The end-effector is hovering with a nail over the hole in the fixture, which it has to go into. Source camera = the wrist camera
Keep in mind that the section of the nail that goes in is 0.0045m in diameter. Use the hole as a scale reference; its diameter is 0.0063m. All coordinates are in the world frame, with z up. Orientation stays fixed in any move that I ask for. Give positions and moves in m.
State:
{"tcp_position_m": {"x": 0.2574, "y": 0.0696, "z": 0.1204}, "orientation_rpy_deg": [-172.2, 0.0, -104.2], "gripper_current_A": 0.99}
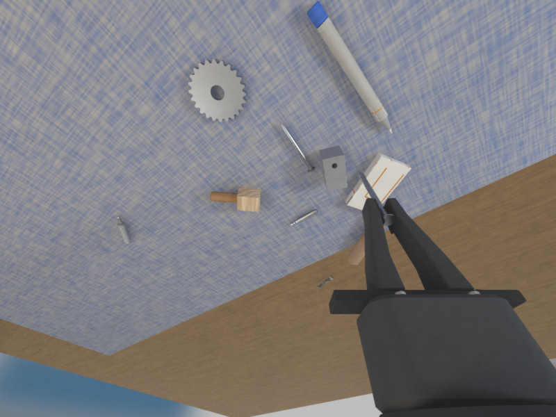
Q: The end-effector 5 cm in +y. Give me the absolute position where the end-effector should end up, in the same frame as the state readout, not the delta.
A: {"x": 0.2574, "y": 0.1196, "z": 0.1204}
